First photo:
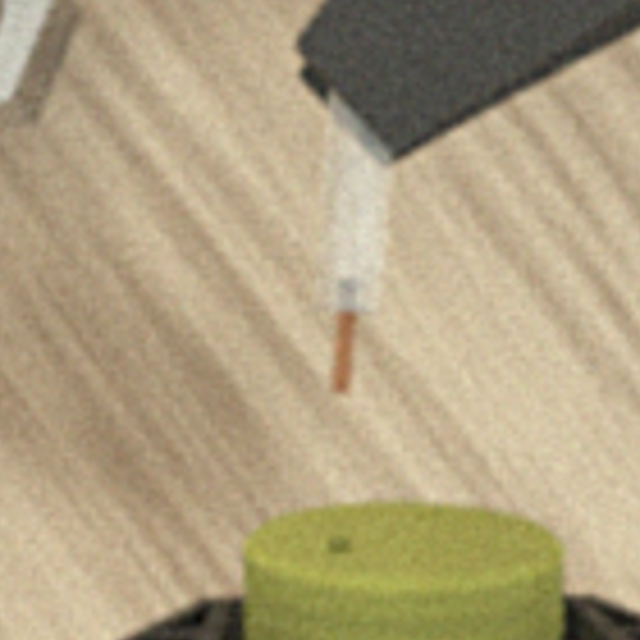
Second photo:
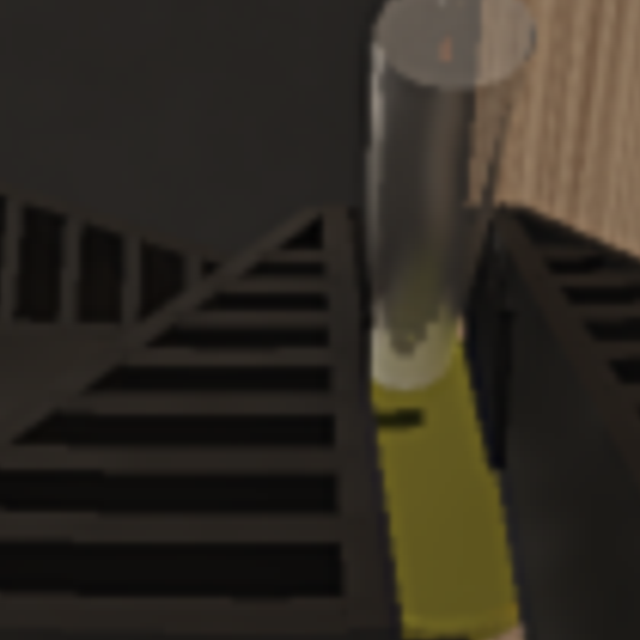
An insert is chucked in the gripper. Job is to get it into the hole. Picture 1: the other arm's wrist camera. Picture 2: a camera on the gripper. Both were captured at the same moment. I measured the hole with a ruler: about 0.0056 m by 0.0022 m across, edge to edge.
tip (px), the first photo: [340, 391]
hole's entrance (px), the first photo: [339, 545]
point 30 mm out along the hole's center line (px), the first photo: [340, 240]
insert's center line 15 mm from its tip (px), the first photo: [352, 236]
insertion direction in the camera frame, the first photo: [0.00, 0.98, 0.18]
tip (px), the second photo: [402, 376]
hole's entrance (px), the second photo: [399, 419]
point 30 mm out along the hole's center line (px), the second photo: [406, 327]
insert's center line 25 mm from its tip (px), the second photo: [414, 306]
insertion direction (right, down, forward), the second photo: [0.02, 0.54, 0.84]
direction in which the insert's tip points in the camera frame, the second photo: [0.01, 0.47, 0.88]
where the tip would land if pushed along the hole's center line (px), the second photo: [399, 419]
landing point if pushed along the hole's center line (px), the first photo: [339, 545]
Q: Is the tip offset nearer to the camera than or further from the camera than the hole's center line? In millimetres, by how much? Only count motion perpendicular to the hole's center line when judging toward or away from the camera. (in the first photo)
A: 0 mm
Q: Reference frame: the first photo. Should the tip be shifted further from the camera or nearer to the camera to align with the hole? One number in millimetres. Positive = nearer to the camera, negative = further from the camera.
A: 0
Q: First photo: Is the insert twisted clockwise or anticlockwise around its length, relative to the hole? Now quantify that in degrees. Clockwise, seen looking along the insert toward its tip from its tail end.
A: Unclear from this view: somewhere between 17° clockwise and 14° anticlockwise. I'd look again from closer, or from another side.
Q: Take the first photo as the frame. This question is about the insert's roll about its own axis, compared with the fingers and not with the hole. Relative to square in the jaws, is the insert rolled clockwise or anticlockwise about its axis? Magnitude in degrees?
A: Hard to tell from this view: somewhere between 22° clockwise and 8° anticlockwise. I'd look again from closer, or from another side.
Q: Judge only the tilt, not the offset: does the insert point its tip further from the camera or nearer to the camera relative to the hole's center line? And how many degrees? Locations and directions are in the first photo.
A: 1° nearer
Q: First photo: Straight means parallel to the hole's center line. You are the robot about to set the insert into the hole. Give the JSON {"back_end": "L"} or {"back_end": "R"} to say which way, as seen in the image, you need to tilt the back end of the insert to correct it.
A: {"back_end": "L"}
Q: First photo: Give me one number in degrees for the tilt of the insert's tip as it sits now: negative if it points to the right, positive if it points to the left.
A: +4°
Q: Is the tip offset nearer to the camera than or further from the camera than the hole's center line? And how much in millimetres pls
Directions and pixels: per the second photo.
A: 0 mm
